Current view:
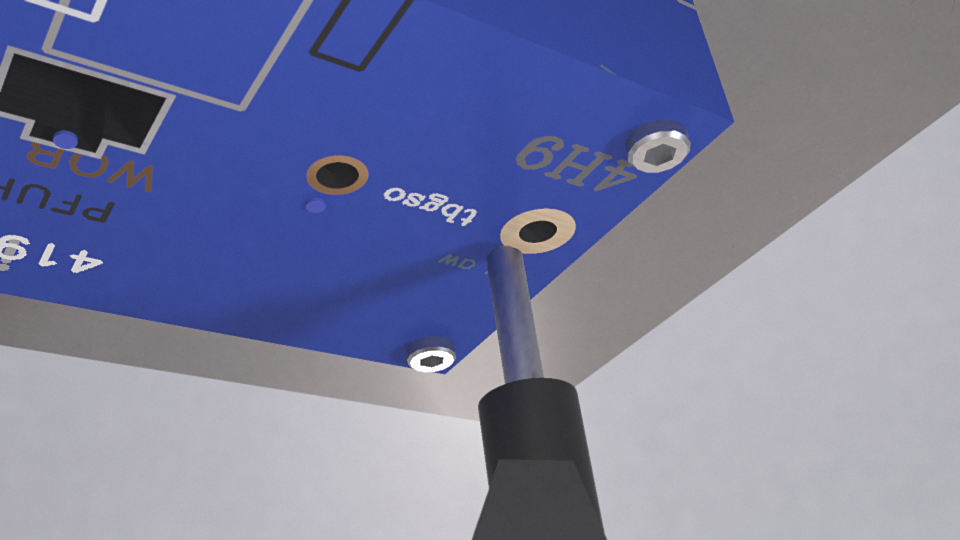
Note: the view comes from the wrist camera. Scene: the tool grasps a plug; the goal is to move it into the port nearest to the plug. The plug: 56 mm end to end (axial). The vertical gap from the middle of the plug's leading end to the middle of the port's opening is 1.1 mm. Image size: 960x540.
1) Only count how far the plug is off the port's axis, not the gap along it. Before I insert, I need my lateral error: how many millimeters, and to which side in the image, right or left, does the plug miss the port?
4 mm, left
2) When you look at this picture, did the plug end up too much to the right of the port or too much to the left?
left
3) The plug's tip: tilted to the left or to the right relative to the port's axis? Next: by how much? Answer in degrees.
0°
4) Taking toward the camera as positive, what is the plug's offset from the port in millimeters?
-1 mm
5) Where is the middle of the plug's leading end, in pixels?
(503, 252)
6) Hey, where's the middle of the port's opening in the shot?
(537, 231)
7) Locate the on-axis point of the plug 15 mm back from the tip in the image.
(523, 374)
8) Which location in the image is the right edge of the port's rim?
(557, 228)
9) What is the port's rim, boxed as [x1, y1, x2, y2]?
[518, 220, 557, 242]
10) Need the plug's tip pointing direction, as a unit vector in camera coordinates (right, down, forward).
[-0.12, -0.83, 0.54]
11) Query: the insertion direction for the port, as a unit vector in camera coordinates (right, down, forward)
[-0.12, -0.83, 0.54]
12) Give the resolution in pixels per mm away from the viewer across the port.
5.2
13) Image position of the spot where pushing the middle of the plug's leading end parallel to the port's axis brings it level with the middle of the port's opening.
(502, 244)
